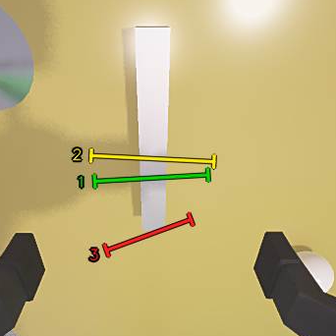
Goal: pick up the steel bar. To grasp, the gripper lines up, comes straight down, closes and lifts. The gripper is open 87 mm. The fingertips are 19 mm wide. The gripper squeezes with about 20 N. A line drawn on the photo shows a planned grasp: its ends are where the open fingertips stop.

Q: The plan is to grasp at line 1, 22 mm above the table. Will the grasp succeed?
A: Yes
